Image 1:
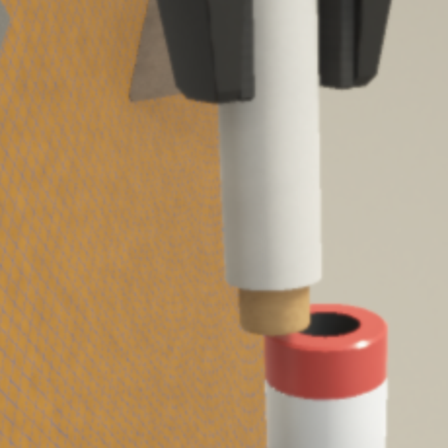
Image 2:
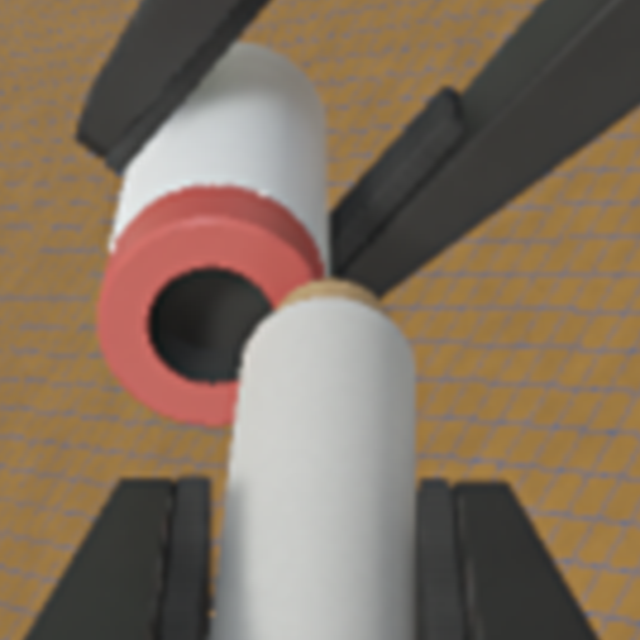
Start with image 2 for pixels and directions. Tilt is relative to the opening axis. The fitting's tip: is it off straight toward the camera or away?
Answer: Toward, by 3°.
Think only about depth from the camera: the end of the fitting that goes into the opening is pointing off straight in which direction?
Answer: Toward the camera
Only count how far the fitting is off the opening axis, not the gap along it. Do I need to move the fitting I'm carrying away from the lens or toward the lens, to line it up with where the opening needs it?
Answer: I need to move it away from the lens.
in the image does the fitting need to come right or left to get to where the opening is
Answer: left
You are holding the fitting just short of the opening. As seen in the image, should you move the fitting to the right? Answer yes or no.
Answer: No
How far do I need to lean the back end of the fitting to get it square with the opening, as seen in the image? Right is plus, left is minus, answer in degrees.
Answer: 2°
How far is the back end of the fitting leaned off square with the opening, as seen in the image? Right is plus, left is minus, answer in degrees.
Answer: -2°
